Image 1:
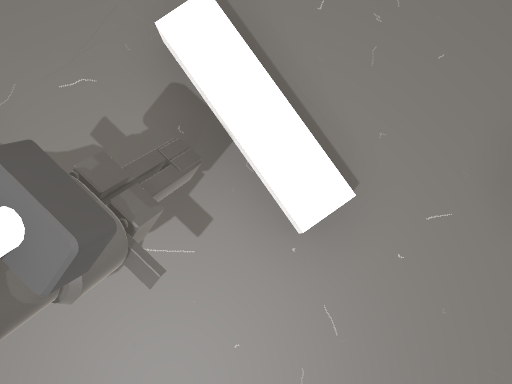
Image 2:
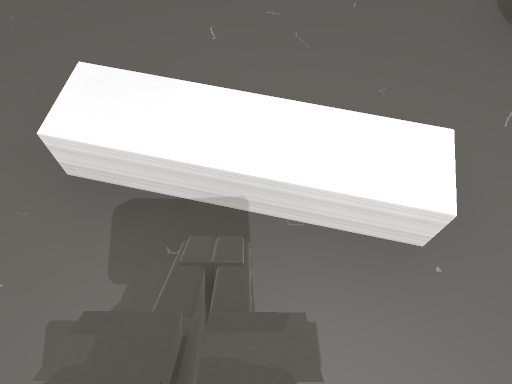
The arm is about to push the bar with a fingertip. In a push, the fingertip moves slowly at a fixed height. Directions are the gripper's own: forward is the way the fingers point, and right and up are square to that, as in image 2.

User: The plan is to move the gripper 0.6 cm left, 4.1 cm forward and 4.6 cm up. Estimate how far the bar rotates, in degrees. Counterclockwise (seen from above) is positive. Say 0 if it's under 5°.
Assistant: -22

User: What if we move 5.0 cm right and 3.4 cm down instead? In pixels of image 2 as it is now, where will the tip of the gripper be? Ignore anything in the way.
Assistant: (349, 350)
